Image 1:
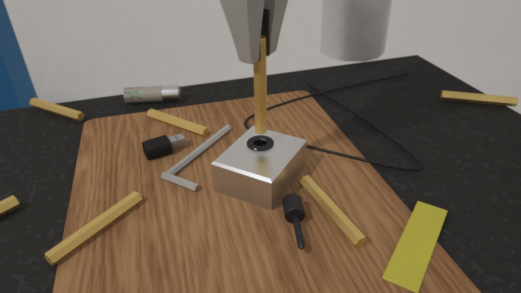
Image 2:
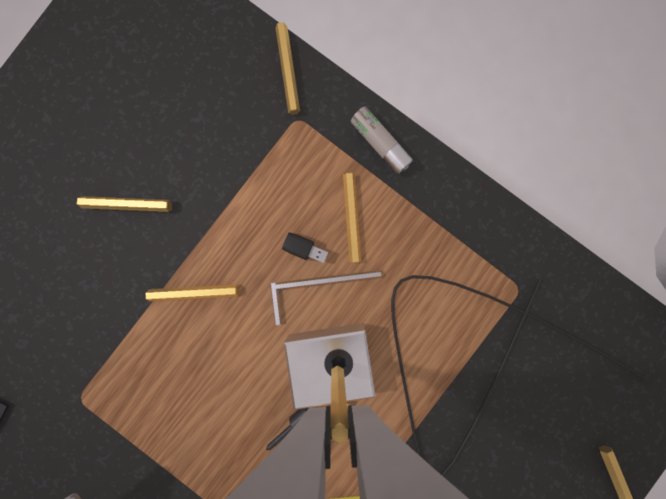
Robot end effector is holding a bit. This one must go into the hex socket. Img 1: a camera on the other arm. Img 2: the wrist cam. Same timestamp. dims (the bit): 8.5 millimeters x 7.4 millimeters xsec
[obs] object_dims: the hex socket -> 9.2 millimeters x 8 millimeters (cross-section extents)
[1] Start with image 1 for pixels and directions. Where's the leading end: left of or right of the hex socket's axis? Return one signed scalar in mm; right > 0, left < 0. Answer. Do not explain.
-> 0.7
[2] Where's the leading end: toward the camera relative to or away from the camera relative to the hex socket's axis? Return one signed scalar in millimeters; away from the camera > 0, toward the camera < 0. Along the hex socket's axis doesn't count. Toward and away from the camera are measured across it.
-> -1.7
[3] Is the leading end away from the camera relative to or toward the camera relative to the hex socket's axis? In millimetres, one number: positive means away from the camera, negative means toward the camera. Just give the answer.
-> -1.7
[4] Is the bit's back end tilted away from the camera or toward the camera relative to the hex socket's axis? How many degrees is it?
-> 0 degrees
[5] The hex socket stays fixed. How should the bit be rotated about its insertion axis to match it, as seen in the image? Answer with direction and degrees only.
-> counterclockwise 6 degrees
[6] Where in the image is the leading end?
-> x=261, y=131
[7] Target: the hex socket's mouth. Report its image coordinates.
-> x=260, y=142
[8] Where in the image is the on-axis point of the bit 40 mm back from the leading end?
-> x=260, y=74
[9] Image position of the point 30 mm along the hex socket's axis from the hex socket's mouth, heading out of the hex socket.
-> x=259, y=102
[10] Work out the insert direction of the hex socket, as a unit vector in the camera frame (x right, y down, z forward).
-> [0.02, 0.84, 0.55]
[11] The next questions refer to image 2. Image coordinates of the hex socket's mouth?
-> x=338, y=364
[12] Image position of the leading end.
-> x=337, y=372
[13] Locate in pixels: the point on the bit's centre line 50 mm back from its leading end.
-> x=339, y=416
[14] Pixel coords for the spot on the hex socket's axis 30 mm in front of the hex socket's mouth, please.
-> x=339, y=383
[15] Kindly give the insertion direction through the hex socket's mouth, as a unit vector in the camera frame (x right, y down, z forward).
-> [0.00, 0.02, 1.00]
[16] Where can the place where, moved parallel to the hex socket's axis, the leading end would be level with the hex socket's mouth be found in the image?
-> x=337, y=366
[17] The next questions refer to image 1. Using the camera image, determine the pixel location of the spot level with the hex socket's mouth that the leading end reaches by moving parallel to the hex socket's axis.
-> x=261, y=143
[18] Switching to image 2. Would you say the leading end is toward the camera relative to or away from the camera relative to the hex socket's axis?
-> away
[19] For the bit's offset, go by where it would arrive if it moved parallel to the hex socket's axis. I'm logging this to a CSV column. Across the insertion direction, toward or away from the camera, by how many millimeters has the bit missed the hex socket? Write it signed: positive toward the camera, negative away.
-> -1.6
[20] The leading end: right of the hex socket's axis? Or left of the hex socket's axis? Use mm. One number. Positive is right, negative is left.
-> -1.0
